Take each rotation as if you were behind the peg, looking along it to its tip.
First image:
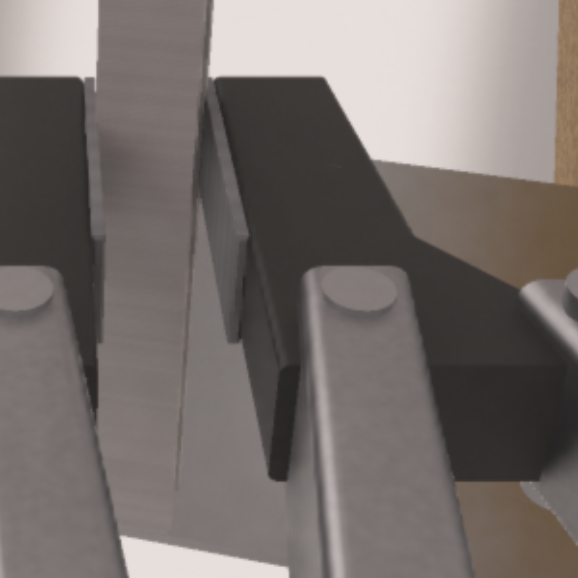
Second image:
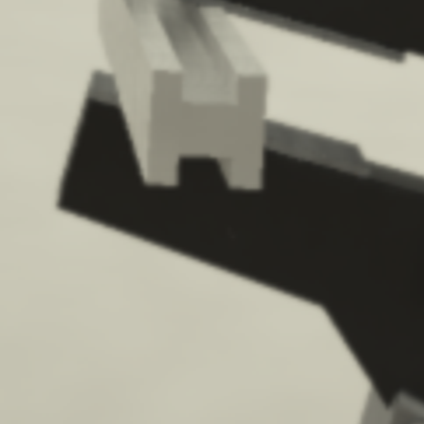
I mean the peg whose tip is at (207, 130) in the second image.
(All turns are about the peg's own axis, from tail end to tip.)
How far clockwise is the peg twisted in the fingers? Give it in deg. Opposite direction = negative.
+12.9
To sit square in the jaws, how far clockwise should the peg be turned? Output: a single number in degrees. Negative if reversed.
-12.9
